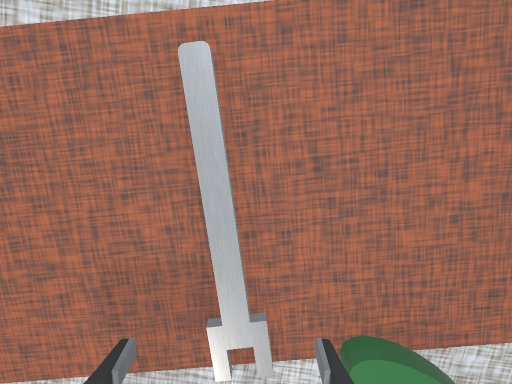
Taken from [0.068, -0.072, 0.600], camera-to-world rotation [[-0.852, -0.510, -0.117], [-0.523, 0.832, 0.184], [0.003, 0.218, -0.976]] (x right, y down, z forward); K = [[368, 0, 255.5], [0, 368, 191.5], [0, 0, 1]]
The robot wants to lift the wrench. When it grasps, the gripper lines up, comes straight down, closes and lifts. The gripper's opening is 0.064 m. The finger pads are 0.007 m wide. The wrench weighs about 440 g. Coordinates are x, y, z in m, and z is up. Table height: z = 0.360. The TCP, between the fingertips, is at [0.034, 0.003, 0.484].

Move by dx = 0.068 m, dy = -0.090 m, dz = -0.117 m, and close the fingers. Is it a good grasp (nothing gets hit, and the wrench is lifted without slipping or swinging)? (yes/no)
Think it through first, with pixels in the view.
Open fingertips: [166, 57] and [273, 58]
Their height above the table: 0.007 m
Way in: clear.
The fingers overlap it by 0.005 m from their tips.
Width at the pads: 0.019 m
Once gripped, the pads press on it head-on.
Weight: about 440 g
Center of mass: [224, 240], 0.117 m horizontally from the middle of where it's gripped
That's more twist than the pads can resist.
Answer: no
